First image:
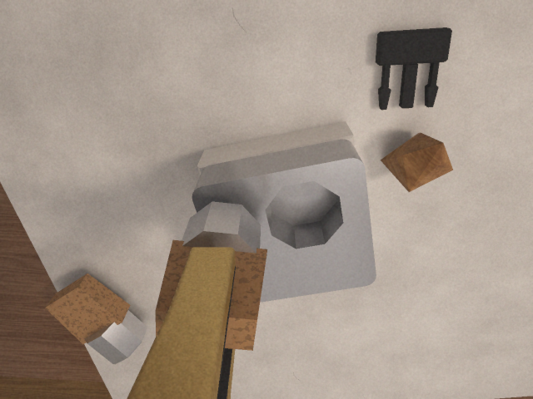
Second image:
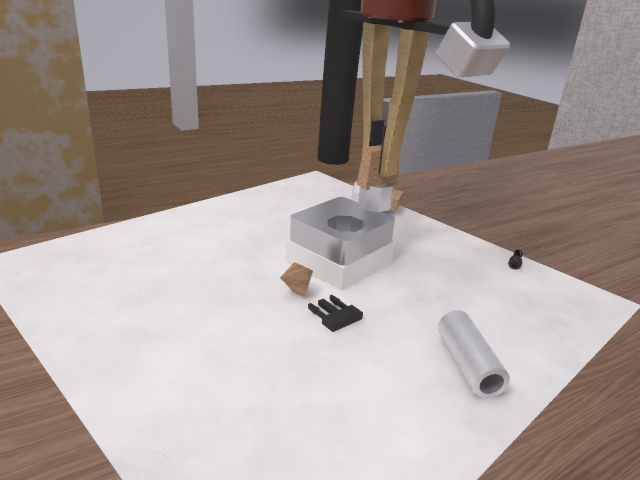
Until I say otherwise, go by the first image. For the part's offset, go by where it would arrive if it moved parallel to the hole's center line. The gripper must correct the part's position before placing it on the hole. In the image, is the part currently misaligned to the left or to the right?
To the left
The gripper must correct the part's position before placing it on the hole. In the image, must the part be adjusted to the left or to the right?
To the right
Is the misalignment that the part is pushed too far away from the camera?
Yes
